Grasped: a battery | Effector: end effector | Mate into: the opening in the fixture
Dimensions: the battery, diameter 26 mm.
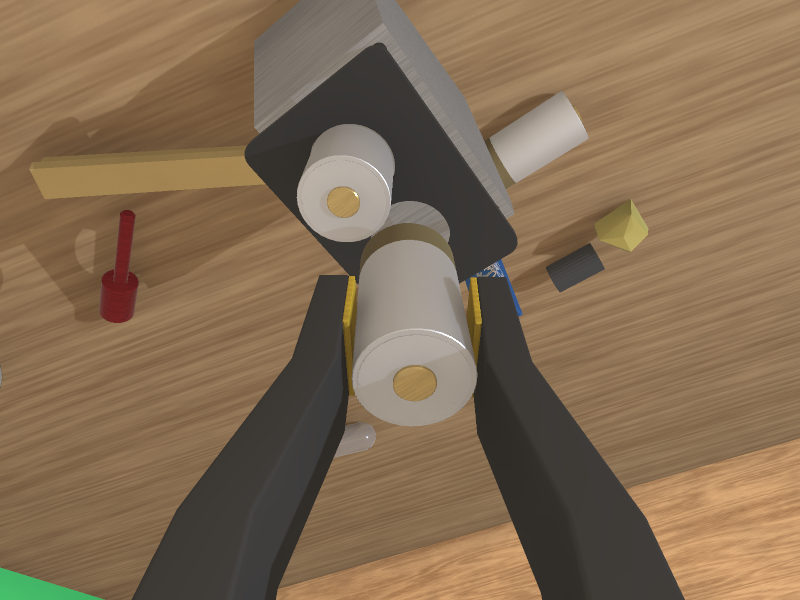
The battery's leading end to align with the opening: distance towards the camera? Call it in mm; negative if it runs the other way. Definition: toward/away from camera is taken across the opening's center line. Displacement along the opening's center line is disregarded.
-9
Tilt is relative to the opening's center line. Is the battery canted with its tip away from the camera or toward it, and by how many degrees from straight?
Tip away from the camera, 2°
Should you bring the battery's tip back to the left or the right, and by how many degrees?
The right, 2°
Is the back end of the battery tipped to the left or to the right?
right
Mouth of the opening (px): x=410, y=238
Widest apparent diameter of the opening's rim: 81 px
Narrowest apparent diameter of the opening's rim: 71 px
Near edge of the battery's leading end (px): x=407, y=222
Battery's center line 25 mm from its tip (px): x=410, y=314
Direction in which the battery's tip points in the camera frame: [-0.03, -0.53, 0.85]
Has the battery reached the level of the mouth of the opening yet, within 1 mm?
No
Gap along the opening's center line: 34 mm
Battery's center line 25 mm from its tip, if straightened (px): x=405, y=317
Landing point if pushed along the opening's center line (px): x=408, y=212
